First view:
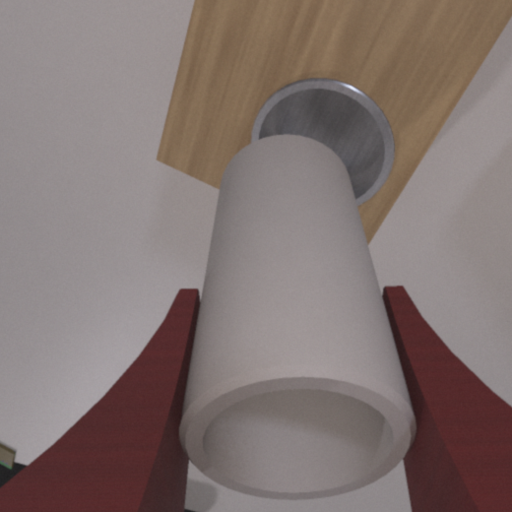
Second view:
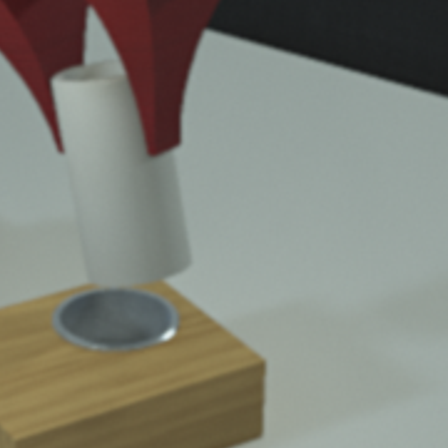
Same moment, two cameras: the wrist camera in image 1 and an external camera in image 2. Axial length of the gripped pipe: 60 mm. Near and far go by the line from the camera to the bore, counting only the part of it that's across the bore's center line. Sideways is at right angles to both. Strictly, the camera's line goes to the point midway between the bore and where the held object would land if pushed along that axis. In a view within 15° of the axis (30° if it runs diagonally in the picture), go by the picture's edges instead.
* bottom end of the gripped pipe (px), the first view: (285, 193)
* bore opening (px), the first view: (319, 151)
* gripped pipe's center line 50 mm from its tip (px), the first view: (294, 377)
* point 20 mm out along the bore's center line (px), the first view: (303, 187)
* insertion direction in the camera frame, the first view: [0.26, -0.48, 0.84]
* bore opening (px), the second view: (116, 316)
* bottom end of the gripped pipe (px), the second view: (140, 269)
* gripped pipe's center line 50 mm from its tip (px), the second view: (111, 105)
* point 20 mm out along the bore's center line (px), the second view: (116, 257)
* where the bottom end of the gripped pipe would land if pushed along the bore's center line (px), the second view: (139, 316)
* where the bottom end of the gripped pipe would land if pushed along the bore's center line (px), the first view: (299, 165)

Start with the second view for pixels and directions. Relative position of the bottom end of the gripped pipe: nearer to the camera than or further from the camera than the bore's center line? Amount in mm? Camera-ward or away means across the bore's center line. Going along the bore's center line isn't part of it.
0 mm

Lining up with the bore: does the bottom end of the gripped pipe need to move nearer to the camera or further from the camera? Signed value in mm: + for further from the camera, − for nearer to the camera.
0

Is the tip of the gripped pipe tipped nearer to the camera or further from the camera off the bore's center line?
nearer

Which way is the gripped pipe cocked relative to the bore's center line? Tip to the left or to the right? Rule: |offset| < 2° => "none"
right
